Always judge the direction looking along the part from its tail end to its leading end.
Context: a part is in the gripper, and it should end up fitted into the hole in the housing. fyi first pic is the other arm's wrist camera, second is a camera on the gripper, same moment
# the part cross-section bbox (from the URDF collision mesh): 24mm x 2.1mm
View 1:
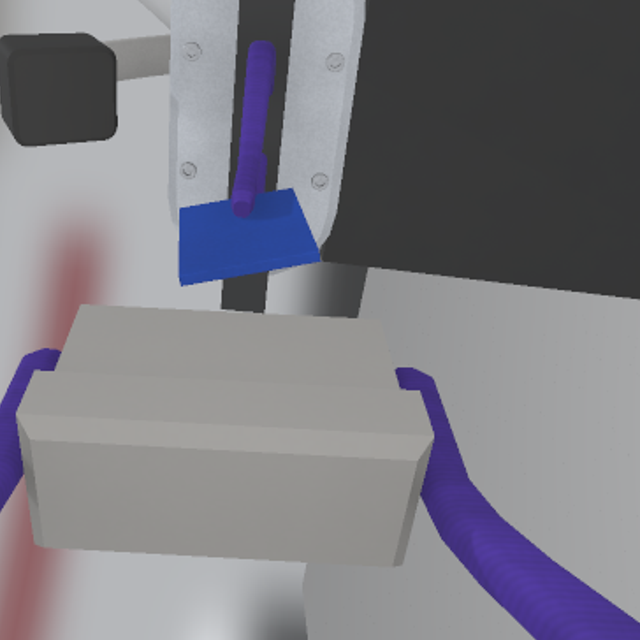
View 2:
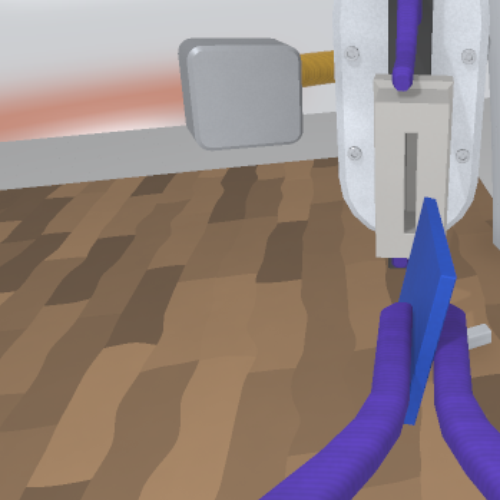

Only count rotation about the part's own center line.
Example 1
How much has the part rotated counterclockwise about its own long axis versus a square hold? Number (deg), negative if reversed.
-12.6

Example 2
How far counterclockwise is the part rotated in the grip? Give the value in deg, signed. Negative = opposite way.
-12.6
